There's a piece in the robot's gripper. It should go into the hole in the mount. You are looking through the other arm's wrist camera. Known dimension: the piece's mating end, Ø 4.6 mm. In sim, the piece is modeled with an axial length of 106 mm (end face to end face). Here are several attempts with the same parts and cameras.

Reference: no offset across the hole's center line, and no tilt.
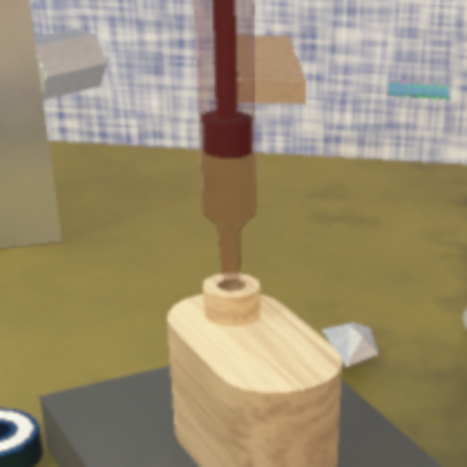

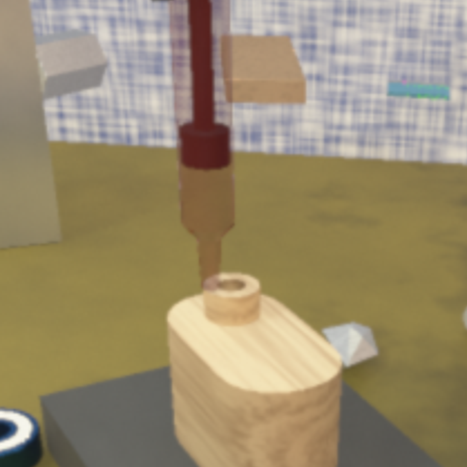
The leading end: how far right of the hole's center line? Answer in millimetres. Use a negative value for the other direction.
-4

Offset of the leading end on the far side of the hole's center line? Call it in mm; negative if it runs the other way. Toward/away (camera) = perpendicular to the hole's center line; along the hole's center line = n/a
-1

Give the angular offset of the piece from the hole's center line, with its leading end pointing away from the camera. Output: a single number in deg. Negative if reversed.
0
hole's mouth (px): [231, 285]
